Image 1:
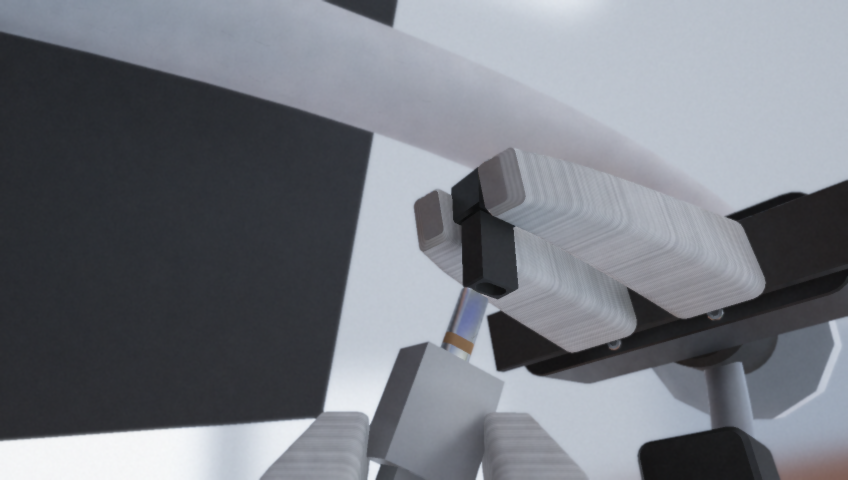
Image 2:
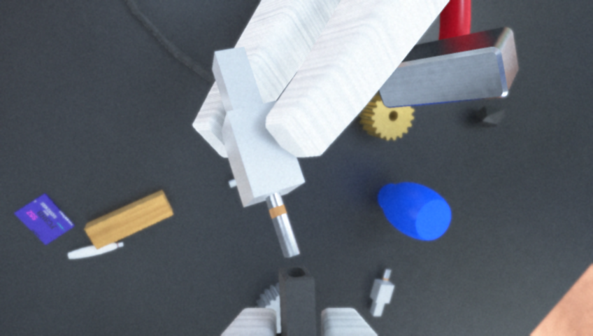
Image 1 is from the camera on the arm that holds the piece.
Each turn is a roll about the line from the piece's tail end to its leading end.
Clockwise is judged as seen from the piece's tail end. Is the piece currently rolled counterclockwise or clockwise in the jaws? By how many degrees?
29 degrees clockwise
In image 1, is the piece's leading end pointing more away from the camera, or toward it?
away
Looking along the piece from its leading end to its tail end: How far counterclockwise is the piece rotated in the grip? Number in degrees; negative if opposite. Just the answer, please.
29
